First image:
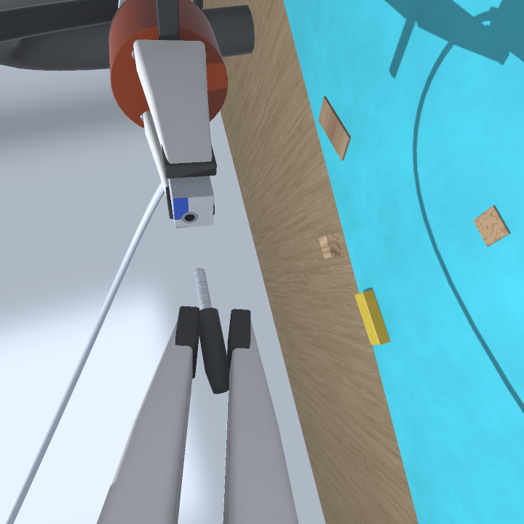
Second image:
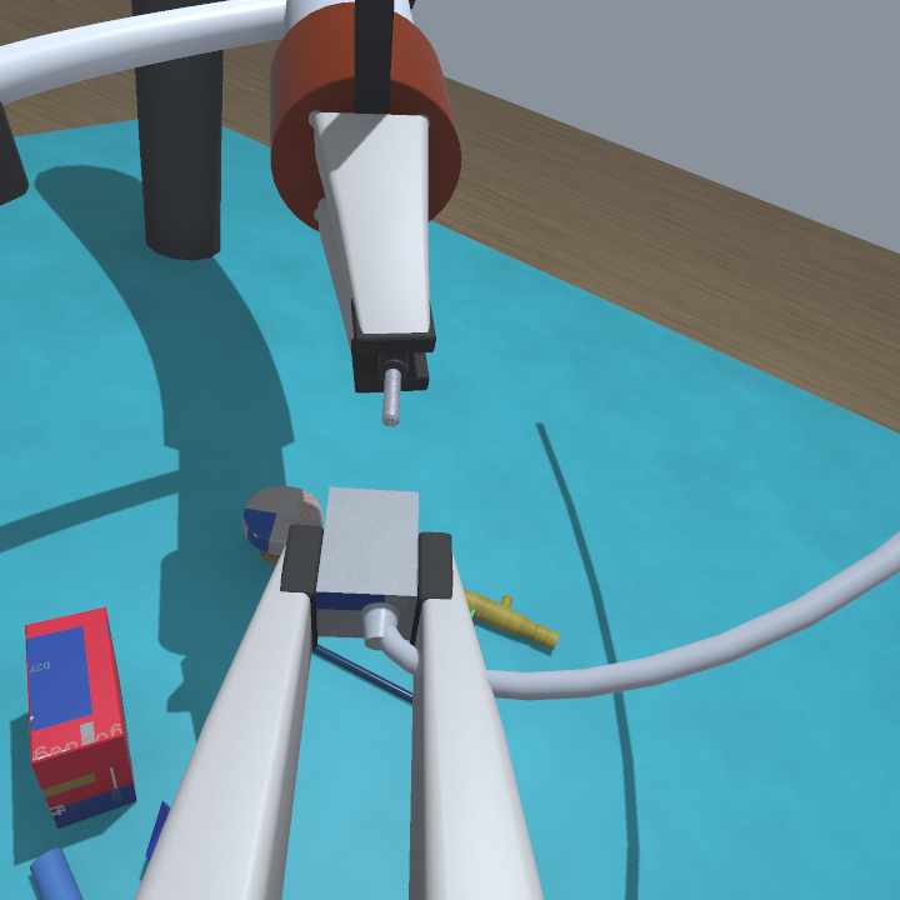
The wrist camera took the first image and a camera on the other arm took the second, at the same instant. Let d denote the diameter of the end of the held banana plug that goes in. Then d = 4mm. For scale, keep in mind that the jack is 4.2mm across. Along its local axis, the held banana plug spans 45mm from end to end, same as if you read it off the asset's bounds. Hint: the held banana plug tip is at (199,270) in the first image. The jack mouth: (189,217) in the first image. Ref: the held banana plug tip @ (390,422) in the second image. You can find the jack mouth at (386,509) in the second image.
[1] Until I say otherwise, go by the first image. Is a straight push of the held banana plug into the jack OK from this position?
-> Yes. It's lined up and straight, so slide it straight in.
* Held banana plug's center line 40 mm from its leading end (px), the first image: (218,375)
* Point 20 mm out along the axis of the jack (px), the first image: (196,257)
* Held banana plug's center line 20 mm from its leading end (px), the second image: (393,368)
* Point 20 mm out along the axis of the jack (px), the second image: (389,440)
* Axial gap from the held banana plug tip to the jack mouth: 25.8 mm
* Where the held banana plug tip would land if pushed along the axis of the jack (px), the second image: (385,509)
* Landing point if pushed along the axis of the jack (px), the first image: (189,217)
